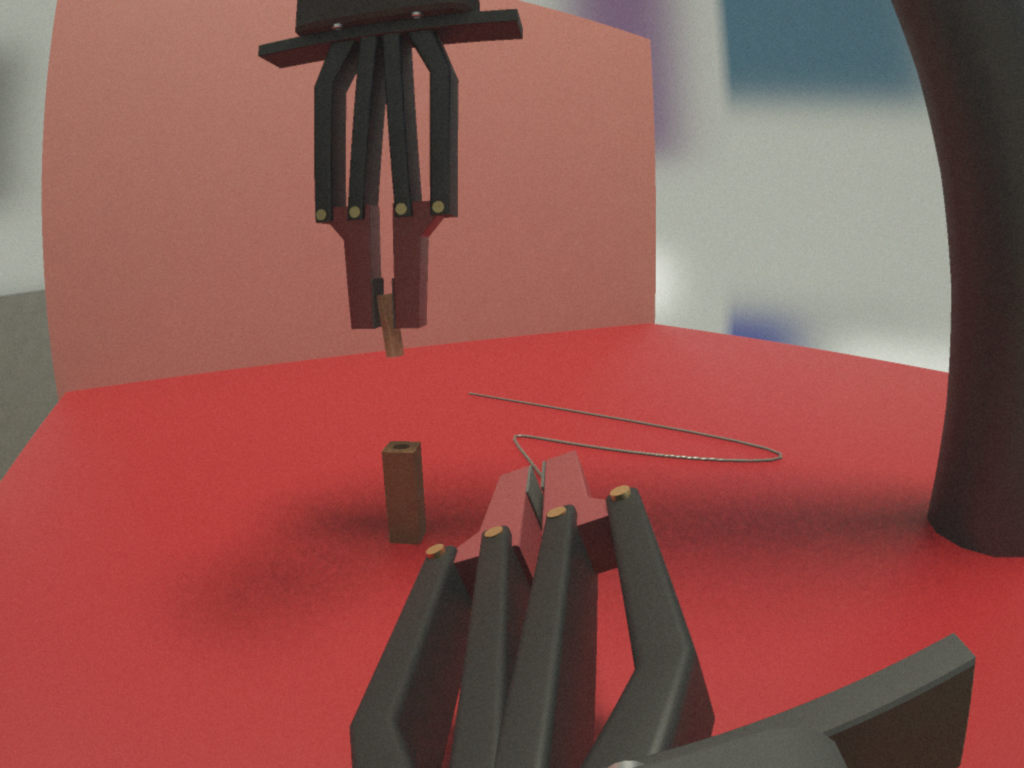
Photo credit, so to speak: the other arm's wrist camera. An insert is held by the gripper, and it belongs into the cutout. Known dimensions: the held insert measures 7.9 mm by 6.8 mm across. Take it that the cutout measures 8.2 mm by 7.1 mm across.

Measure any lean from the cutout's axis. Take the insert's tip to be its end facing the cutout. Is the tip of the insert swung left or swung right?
It's swung right.
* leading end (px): (395, 356)
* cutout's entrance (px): (401, 446)
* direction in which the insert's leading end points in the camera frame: [0.13, 0.97, 0.21]

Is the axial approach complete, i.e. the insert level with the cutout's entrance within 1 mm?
no
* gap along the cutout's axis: 40.5 mm
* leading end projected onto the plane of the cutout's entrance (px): (400, 447)
